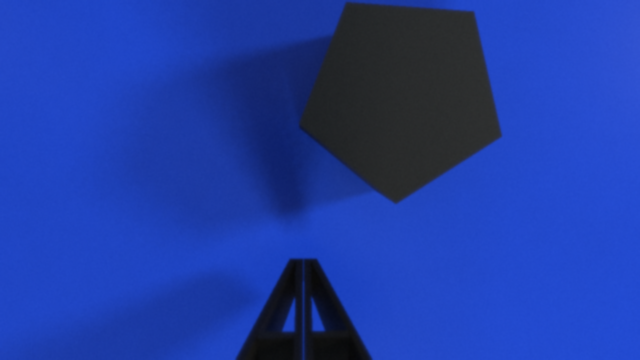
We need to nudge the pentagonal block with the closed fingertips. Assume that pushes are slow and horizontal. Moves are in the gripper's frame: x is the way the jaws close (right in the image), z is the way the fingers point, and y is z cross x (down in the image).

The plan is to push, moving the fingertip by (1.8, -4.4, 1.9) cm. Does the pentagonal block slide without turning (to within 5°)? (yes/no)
no

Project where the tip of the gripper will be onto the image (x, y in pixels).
(377, 81)

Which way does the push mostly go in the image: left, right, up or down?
up

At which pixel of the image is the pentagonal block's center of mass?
(391, 102)

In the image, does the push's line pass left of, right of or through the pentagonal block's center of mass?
Left of it
